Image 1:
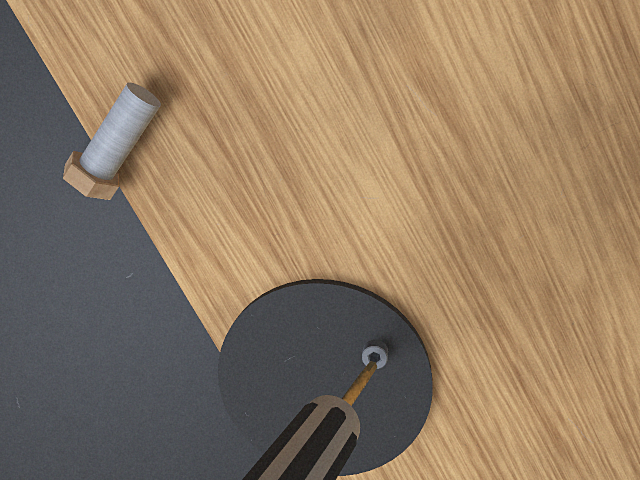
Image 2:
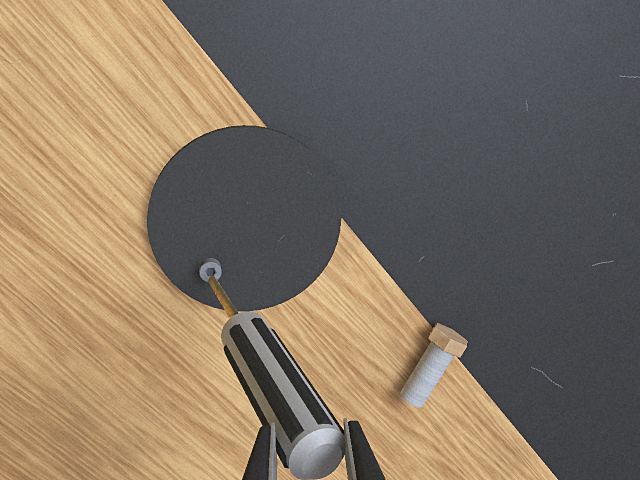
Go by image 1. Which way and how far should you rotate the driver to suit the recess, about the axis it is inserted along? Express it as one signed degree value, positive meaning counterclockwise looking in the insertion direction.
-10°
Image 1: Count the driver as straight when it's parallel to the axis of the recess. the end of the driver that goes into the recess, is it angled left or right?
right
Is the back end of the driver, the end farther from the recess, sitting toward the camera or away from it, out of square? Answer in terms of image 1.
Toward the camera
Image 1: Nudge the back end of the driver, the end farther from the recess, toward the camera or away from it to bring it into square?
Away from it
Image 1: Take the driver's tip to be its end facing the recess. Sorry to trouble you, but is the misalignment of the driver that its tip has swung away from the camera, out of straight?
Yes
